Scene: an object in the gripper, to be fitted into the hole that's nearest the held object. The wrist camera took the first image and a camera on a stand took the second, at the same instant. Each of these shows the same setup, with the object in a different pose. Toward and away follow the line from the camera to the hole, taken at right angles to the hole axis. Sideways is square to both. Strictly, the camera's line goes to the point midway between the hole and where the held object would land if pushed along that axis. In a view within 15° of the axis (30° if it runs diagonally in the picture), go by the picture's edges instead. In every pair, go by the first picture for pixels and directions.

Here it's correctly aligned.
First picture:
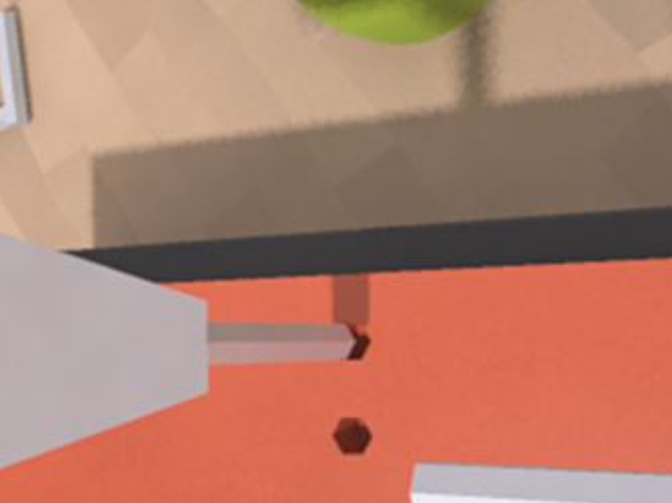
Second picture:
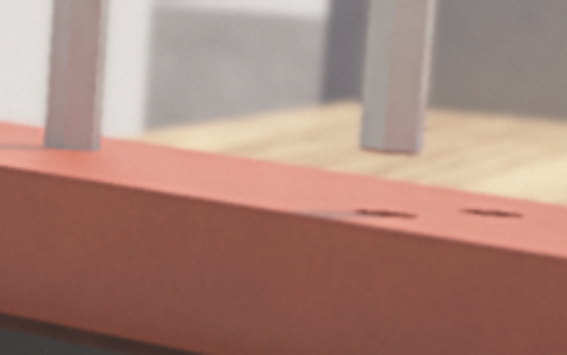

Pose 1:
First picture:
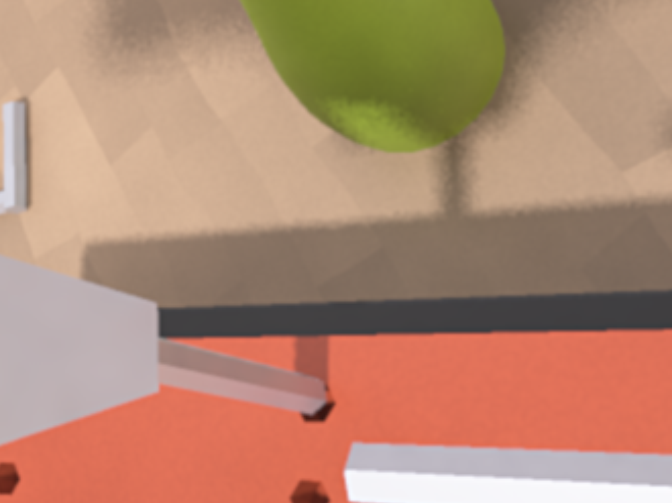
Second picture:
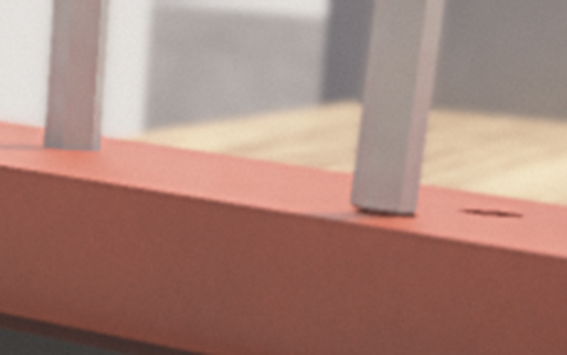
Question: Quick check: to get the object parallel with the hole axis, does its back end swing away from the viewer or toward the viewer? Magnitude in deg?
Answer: Toward, 1 degree

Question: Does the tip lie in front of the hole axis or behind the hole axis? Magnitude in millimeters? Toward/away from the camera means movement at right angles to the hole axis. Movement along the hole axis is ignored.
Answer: Behind, 0.8 mm

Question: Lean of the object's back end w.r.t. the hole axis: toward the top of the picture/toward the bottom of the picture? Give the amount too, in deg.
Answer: Down, 2 degrees

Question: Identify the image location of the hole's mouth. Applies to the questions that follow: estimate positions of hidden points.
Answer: (315, 403)

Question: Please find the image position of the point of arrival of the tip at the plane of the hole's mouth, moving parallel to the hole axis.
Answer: (311, 395)

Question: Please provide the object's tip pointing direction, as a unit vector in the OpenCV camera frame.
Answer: [0.63, 0.14, 0.77]

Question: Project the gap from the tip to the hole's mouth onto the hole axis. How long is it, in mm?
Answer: 0.2 mm

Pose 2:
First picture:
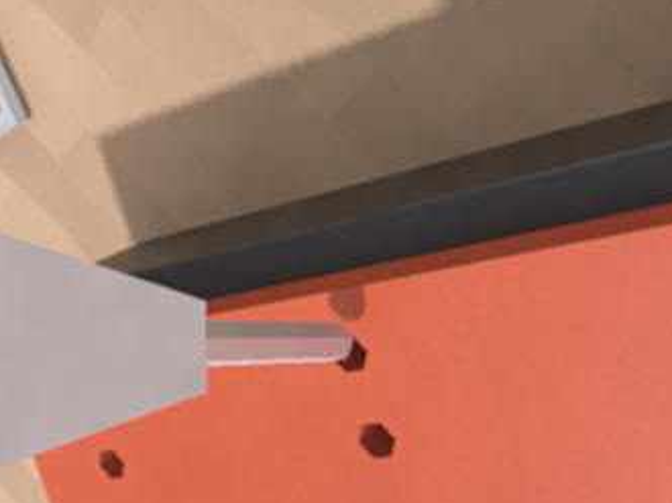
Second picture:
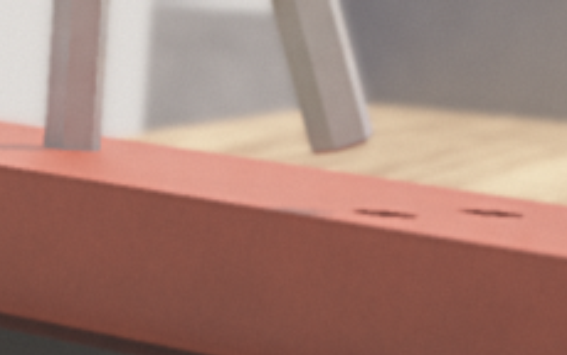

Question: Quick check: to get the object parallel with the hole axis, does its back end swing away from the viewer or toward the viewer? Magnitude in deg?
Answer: Away, 16 degrees

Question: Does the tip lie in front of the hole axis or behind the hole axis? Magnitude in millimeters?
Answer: In front, 2.6 mm

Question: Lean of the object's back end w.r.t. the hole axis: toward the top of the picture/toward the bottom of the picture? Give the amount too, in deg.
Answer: Up, 12 degrees

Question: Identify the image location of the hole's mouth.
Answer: (349, 354)

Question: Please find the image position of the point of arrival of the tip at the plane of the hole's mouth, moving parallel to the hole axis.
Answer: (354, 329)

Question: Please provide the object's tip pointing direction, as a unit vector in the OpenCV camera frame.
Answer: [0.61, 0.00, 0.79]

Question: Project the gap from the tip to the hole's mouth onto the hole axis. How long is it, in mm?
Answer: 4.4 mm
